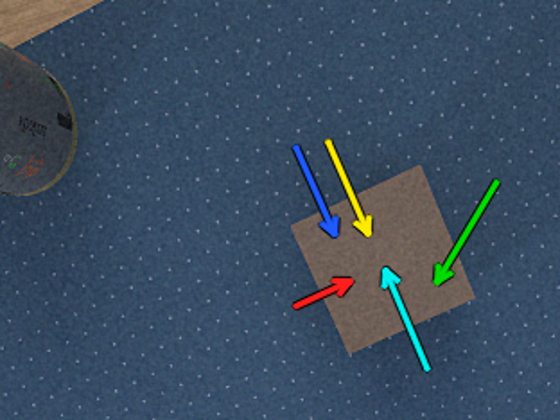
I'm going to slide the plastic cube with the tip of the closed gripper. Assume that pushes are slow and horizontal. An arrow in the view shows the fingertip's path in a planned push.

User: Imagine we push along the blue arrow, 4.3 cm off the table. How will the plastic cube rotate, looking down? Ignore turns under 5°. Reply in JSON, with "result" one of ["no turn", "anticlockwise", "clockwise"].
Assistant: {"result": "anticlockwise"}
